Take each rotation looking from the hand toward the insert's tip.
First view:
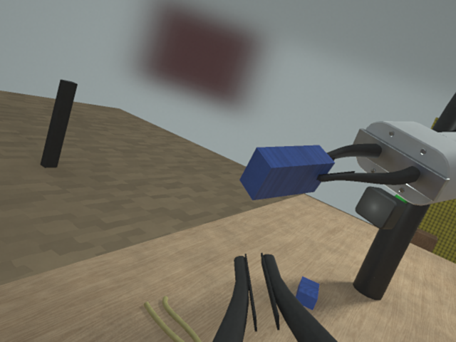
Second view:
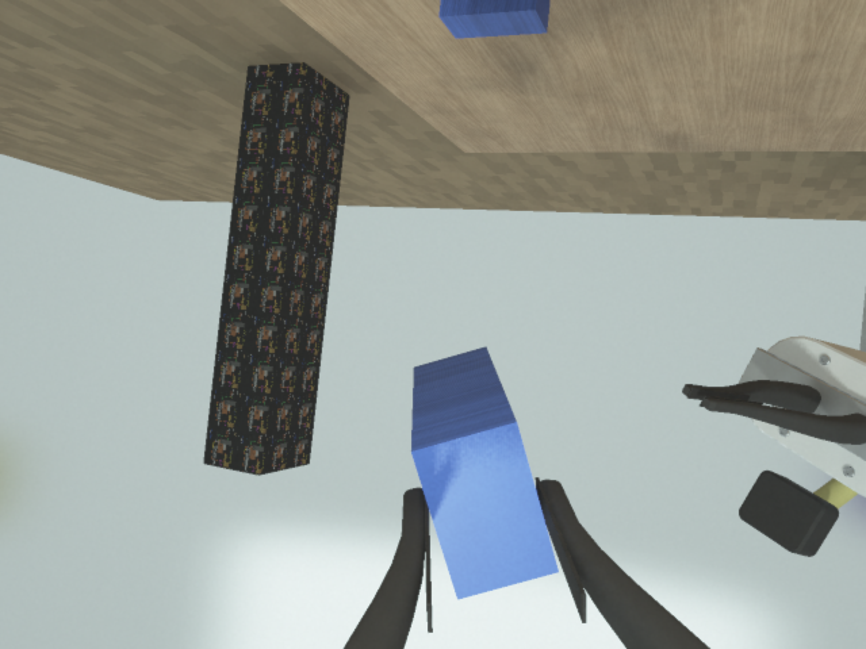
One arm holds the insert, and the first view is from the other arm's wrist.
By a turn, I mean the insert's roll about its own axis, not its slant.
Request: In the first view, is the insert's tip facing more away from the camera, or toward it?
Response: Toward
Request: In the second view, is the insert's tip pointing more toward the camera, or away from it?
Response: Away
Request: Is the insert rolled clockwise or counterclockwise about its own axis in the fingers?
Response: Counterclockwise
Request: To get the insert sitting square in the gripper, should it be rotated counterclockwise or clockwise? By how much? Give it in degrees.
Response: Clockwise, 13°
